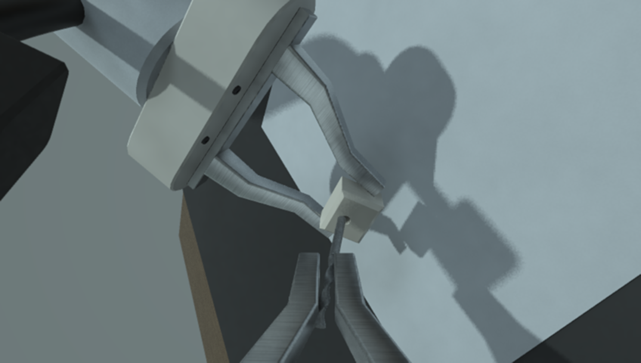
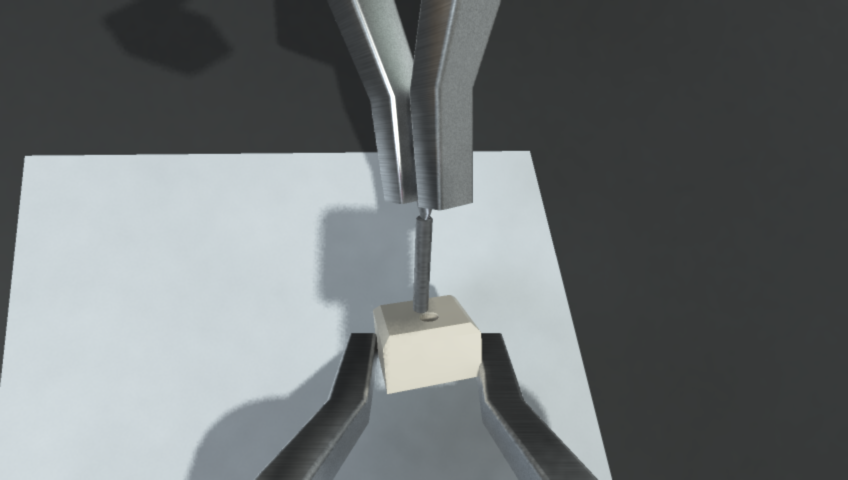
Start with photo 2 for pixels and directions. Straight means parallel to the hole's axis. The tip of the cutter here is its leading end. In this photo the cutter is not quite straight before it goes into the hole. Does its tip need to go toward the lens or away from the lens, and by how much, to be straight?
Toward the lens, 5°

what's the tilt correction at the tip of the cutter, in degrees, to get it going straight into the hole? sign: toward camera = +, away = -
+5°

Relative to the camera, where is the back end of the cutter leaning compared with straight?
Toward the camera

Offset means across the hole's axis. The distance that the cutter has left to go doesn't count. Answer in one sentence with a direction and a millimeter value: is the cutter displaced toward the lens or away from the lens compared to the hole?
It is displaced 4.2 mm toward the lens.

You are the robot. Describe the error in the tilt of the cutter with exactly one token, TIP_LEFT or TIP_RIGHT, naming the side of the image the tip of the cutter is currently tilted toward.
TIP_LEFT

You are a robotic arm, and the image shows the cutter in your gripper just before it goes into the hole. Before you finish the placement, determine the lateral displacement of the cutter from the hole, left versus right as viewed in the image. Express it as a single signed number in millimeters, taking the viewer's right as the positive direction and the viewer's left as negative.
-2.4 mm

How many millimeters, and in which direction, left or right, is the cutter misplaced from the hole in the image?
2.4 mm, left

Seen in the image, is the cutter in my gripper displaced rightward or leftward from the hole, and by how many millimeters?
Leftward, 2.4 mm
